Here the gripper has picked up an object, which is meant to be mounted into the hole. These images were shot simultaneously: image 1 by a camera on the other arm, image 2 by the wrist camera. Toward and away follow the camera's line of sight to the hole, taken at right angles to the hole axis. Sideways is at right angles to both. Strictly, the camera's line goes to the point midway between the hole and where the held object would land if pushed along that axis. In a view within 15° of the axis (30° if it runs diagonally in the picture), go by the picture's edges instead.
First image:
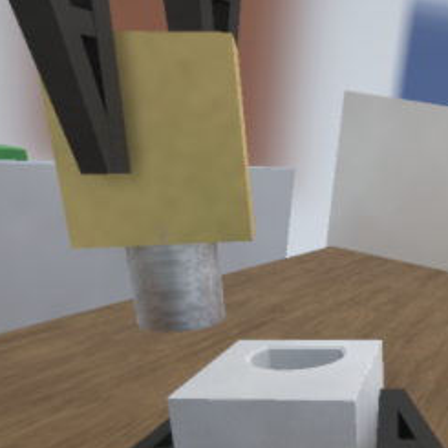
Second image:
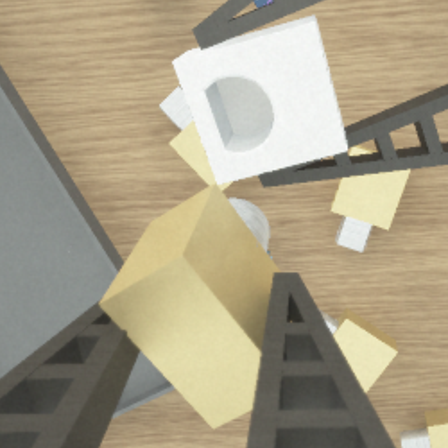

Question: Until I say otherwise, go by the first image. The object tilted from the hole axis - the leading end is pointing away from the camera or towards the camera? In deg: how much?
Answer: 0 degrees
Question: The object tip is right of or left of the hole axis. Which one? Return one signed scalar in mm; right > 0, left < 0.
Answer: -19.6
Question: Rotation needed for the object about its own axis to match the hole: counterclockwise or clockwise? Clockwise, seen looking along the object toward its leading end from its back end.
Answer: clockwise
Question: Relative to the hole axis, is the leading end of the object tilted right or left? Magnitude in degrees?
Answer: 0 degrees
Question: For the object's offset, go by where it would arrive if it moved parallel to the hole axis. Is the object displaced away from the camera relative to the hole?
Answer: Yes
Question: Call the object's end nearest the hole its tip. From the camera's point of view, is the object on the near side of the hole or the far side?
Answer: The far side.
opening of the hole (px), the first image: (296, 354)
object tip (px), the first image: (182, 321)
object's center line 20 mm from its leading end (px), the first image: (167, 214)
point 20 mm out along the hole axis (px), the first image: (287, 240)
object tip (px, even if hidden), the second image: (235, 229)
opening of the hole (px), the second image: (235, 116)
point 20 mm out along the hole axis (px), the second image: (222, 140)
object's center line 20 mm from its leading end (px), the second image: (223, 268)
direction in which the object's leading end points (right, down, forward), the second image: [-0.03, -0.46, 0.89]
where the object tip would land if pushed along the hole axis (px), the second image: (237, 223)
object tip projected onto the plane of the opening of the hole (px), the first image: (185, 341)
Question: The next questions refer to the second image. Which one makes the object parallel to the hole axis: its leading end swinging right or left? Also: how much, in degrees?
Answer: 0 degrees
